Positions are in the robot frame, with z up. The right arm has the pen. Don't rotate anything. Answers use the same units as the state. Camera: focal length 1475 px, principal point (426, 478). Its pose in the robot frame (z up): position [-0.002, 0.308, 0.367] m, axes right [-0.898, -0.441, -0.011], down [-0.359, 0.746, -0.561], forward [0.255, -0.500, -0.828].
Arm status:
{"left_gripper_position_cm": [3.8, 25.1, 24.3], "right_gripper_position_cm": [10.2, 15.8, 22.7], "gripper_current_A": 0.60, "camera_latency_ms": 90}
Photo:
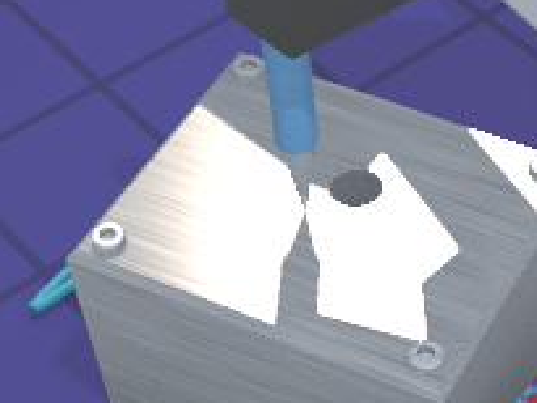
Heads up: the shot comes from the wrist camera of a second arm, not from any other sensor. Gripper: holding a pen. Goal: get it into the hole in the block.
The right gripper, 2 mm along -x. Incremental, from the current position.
[-0.2, 0.0, 0.0]

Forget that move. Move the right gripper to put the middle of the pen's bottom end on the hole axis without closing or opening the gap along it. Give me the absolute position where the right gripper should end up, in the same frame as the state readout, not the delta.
[9.7, 15.0, 22.7]

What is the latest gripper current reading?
0.60 A
